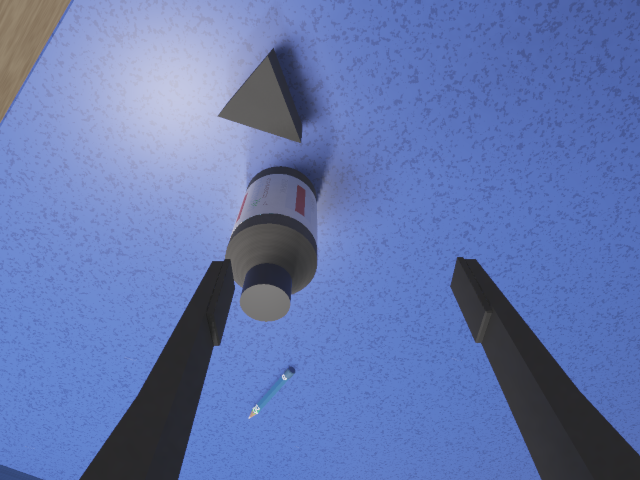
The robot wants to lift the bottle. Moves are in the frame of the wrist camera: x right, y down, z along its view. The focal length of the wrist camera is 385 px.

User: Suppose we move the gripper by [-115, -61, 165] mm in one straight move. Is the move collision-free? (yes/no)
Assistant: no
